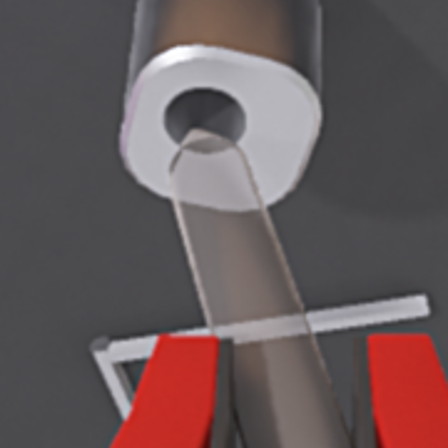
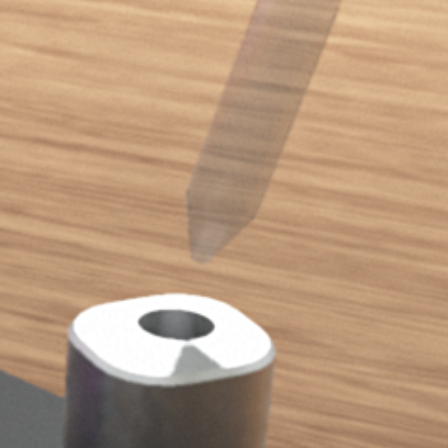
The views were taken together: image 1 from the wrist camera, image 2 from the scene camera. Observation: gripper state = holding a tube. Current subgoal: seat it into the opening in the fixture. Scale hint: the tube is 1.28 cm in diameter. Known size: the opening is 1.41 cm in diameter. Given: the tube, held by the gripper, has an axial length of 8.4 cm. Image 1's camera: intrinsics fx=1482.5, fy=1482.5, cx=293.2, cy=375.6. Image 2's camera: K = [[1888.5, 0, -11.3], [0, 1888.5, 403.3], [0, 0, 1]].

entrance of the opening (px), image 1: (204, 121)
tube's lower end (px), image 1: (197, 137)
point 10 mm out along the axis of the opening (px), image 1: (202, 159)
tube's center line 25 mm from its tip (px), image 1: (224, 220)
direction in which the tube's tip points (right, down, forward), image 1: [-0.21, -0.61, 0.77]
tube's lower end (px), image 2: (199, 259)
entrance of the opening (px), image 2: (176, 324)
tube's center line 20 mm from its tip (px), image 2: (238, 157)
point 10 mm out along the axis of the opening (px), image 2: (180, 271)
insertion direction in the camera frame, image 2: [-0.03, 0.89, 0.46]
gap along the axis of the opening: 11 mm
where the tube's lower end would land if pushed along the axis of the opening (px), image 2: (194, 315)
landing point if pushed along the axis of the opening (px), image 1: (200, 96)
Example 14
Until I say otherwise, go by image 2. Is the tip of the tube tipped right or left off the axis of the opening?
left
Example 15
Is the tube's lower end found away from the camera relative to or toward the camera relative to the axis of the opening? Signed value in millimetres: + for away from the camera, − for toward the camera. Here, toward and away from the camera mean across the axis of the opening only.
4
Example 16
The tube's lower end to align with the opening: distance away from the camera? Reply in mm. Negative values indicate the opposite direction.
-4
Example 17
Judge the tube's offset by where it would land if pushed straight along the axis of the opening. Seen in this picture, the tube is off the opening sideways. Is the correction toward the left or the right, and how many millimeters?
Toward the left, 3 mm
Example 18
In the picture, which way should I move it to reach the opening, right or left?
left
